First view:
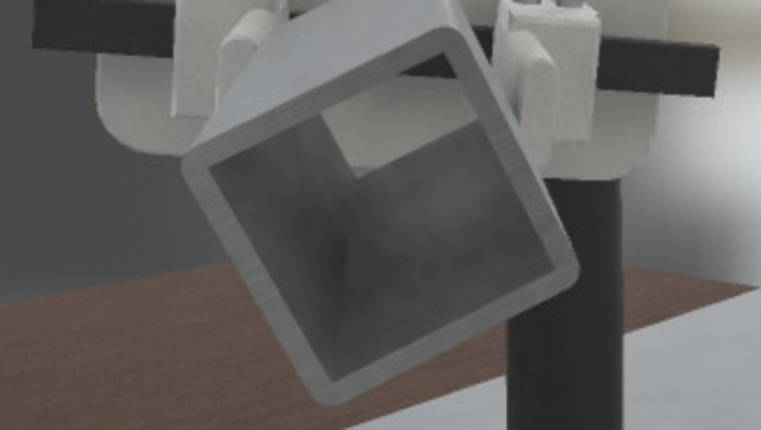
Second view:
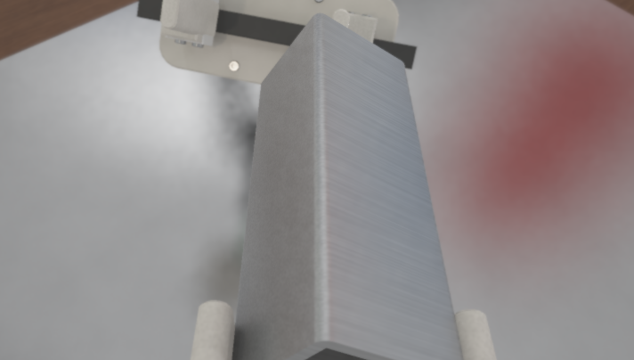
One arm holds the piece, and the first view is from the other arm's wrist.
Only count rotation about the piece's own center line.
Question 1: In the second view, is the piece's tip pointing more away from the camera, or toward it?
away
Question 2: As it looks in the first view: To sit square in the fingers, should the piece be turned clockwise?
yes
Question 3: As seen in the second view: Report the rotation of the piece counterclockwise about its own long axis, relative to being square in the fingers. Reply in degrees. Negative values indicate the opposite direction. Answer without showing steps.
-31
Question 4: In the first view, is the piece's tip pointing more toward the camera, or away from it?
toward
